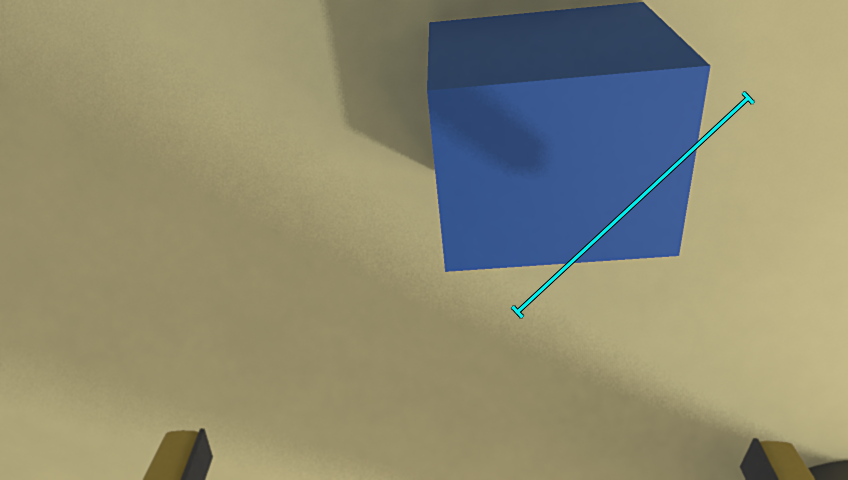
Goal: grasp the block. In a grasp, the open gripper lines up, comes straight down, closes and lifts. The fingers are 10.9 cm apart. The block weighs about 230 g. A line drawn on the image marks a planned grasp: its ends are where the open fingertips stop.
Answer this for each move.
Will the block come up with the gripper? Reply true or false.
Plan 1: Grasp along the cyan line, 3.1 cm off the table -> false
